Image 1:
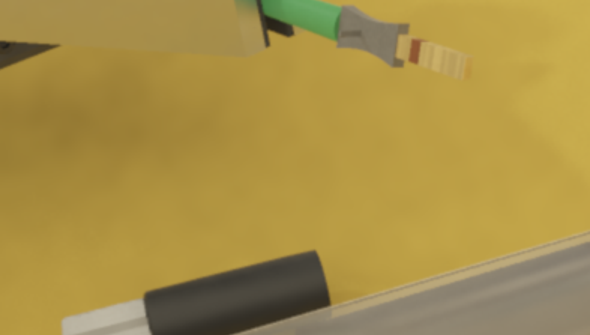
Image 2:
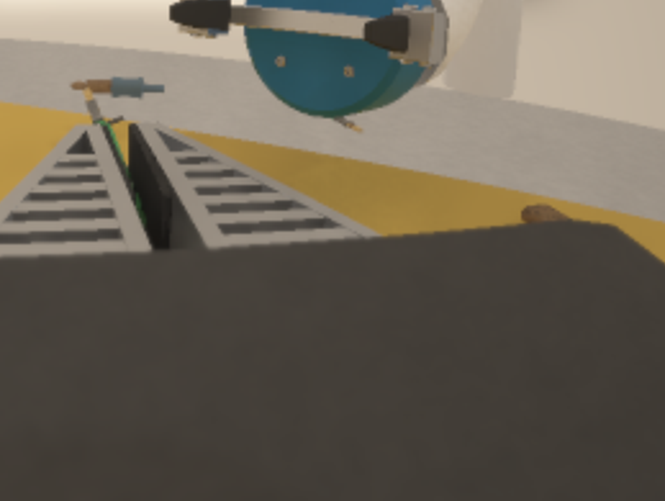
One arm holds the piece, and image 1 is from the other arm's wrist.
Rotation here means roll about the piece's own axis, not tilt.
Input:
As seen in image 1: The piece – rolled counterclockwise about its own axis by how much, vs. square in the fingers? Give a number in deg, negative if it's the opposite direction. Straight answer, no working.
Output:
-20.7

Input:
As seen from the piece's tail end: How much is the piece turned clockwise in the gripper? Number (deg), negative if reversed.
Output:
-20.7

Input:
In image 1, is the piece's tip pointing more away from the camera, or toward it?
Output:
Toward
